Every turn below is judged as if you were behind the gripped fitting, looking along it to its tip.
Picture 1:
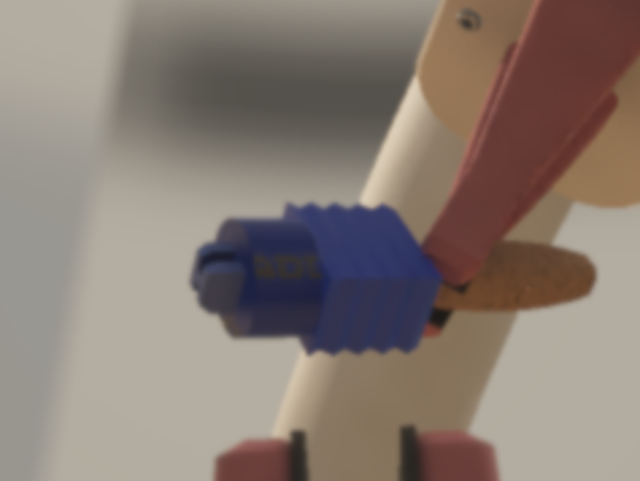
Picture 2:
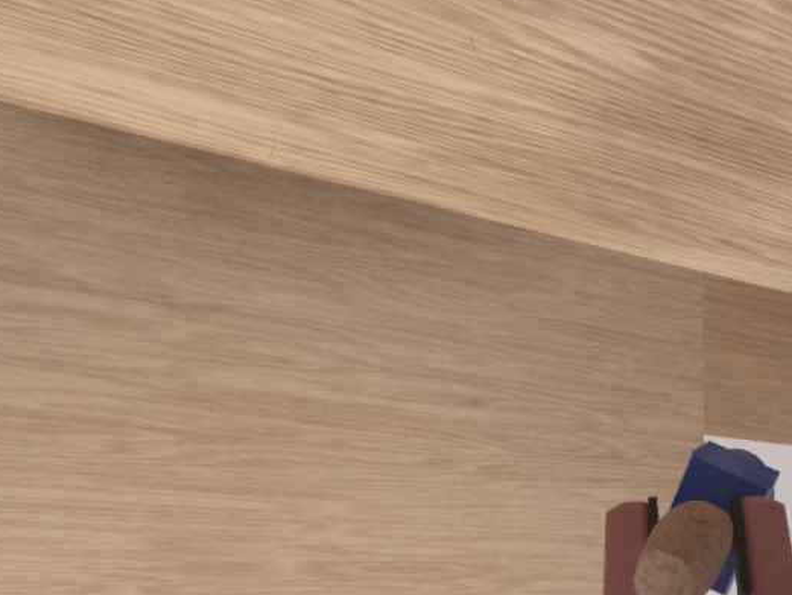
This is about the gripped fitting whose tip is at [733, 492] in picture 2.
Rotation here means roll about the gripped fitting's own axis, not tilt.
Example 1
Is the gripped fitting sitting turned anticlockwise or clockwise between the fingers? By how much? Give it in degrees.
26° clockwise
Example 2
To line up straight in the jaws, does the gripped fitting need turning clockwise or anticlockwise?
anticlockwise
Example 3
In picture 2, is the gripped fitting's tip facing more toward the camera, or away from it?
away
